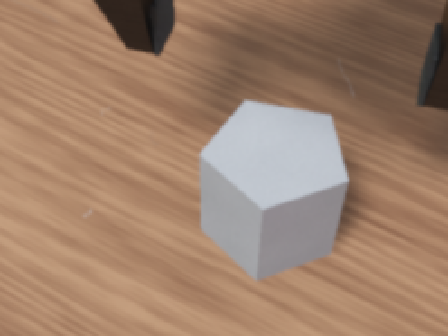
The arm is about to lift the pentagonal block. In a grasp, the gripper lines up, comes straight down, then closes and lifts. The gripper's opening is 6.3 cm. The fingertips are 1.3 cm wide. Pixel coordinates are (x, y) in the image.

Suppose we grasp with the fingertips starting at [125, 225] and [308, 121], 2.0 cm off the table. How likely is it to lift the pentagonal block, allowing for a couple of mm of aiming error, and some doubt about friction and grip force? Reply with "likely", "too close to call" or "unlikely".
likely
